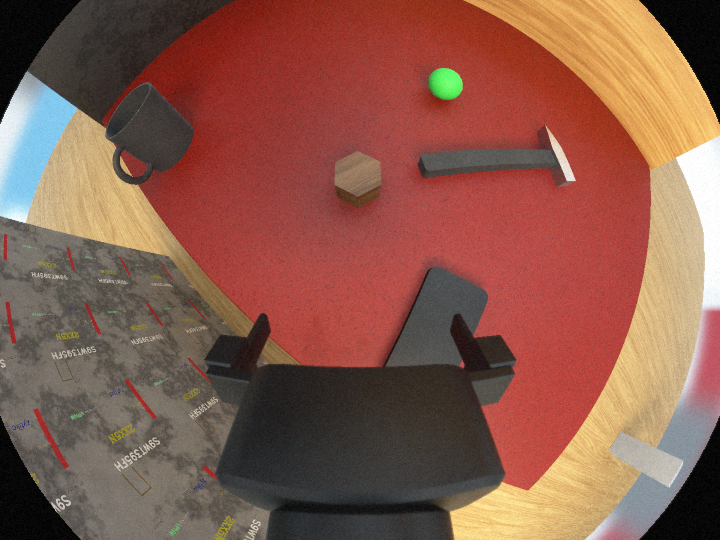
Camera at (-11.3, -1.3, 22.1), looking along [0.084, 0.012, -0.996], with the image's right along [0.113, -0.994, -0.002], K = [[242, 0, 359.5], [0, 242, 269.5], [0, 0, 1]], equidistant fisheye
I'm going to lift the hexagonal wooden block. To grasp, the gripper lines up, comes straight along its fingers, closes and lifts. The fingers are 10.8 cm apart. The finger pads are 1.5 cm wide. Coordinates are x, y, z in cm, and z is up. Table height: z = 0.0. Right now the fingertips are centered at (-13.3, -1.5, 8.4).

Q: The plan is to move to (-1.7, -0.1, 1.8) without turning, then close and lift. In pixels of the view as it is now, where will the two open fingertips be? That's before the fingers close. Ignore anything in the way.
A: (301, 184) and (417, 184)

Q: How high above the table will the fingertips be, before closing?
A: 1.8 cm

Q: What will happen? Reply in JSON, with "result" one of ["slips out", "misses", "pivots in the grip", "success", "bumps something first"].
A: {"result": "success"}
